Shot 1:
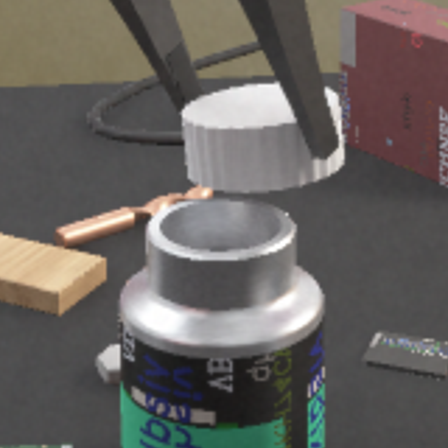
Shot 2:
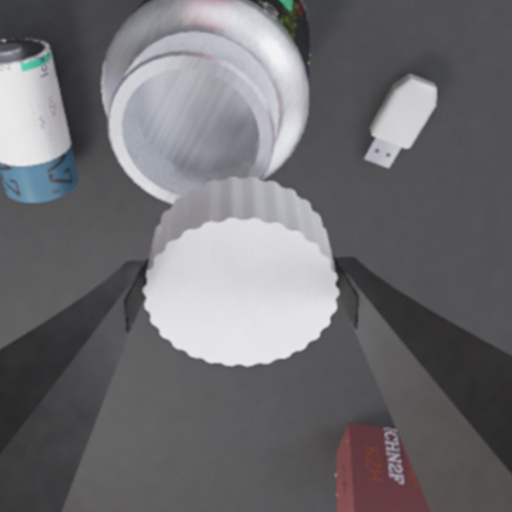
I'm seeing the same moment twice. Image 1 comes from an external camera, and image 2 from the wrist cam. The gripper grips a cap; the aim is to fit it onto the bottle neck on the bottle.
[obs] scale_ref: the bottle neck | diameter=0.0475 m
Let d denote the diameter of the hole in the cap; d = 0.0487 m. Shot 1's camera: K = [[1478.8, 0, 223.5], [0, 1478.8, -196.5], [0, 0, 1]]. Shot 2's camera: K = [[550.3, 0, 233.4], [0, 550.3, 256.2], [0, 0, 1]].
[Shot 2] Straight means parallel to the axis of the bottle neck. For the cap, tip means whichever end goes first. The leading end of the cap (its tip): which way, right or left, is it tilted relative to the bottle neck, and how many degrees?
Left, 6°

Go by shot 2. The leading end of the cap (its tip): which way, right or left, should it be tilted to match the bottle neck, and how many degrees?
Right, 6°

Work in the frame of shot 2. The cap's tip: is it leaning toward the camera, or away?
away

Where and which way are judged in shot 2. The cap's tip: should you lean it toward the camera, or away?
toward

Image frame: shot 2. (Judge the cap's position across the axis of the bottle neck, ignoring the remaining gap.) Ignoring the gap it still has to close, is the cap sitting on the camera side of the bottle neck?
No

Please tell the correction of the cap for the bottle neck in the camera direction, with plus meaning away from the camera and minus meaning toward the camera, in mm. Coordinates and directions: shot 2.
-30.5 mm
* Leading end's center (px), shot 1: (266, 165)
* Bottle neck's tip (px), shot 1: (220, 225)
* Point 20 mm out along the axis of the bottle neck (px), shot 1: (220, 164)
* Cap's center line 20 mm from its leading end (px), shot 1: (260, 108)
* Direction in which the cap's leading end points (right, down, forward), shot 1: [0.10, 0.99, 0.07]
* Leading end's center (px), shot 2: (240, 253)
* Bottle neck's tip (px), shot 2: (190, 138)
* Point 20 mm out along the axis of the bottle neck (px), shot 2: (176, 174)
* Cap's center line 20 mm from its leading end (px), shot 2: (241, 296)
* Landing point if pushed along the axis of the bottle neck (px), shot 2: (242, 242)
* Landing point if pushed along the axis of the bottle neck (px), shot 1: (266, 182)
